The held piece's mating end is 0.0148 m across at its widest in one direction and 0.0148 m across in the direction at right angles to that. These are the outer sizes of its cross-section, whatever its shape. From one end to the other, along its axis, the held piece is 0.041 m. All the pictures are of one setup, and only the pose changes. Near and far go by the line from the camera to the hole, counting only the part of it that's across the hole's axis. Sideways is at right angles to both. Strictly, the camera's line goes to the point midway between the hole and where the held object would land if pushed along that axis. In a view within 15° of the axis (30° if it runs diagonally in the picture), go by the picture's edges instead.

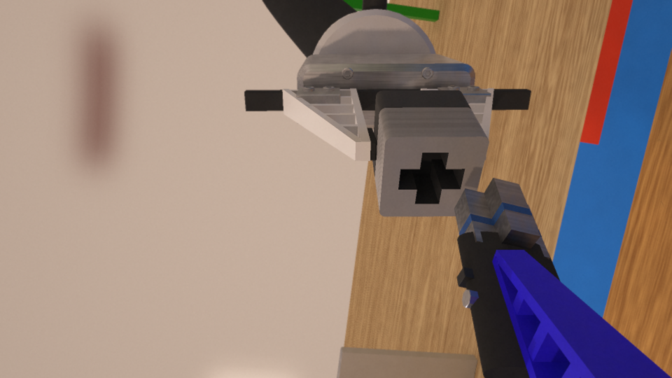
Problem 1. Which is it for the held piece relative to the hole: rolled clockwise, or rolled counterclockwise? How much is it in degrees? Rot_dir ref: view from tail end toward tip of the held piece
Clockwise, 13 degrees

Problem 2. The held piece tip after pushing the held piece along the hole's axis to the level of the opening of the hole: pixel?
(479, 180)

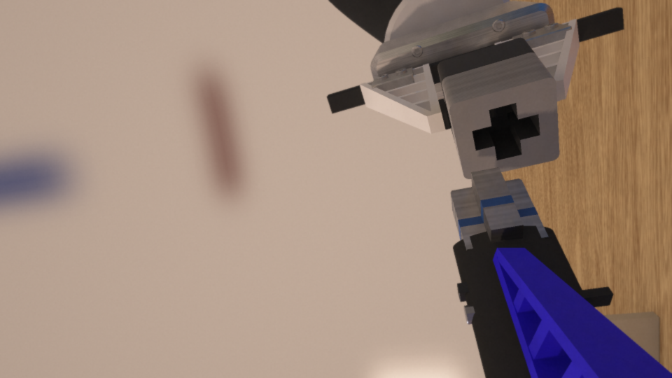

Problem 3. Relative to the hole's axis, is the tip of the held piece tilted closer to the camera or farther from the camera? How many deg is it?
Closer, 5 degrees

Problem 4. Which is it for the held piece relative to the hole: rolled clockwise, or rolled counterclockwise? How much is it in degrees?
Clockwise, 6 degrees

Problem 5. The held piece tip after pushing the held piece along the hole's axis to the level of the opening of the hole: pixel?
(470, 148)

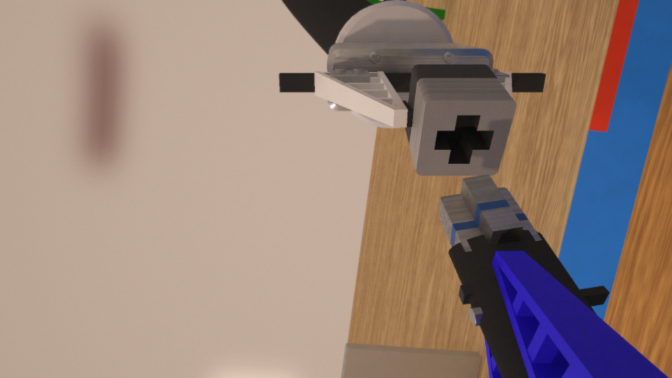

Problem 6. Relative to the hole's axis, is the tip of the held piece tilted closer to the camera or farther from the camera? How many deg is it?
Closer, 5 degrees

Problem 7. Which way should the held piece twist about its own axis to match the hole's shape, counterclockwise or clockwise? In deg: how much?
Clockwise, 6 degrees

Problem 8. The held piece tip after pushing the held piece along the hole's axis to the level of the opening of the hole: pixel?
(447, 140)

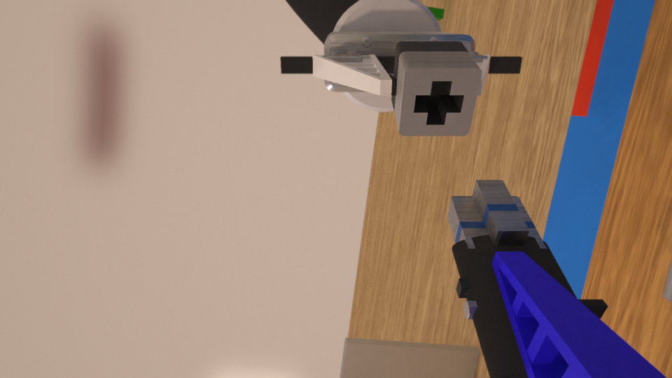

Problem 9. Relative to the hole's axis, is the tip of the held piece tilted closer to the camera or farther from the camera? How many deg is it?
0 degrees

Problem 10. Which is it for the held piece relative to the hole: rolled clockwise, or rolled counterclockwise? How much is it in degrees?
0 degrees

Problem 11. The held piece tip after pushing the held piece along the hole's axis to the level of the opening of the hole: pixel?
(438, 103)
